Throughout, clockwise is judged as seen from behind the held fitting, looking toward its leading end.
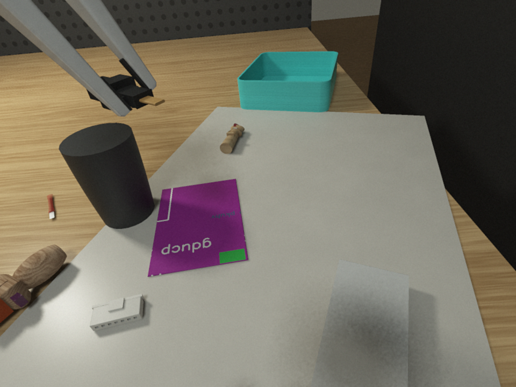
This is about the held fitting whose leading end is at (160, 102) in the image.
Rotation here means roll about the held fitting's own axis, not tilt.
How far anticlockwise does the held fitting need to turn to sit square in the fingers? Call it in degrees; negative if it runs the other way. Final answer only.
-19
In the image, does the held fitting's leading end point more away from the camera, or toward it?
toward
